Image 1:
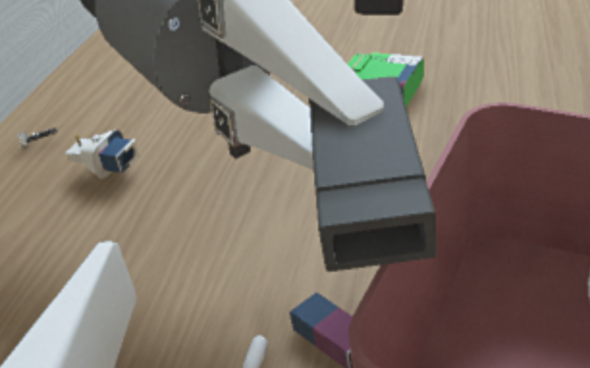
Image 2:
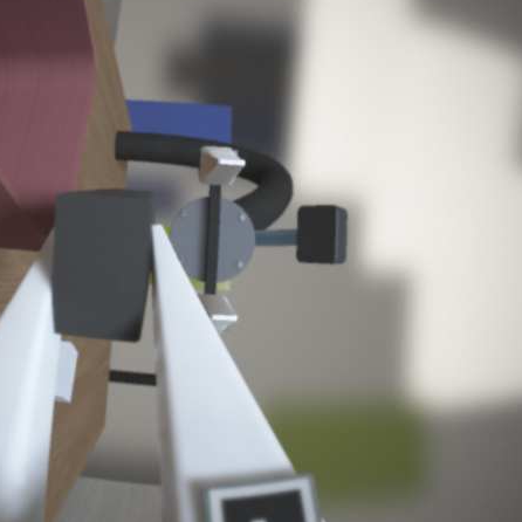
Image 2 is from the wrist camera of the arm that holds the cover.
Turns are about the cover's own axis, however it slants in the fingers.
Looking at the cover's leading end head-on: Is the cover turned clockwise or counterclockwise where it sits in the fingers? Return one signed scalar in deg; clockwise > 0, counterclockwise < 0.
-6
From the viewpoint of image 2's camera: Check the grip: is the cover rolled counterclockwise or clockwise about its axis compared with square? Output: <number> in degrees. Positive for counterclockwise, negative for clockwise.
-6
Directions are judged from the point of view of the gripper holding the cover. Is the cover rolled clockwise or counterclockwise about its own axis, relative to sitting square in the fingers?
clockwise
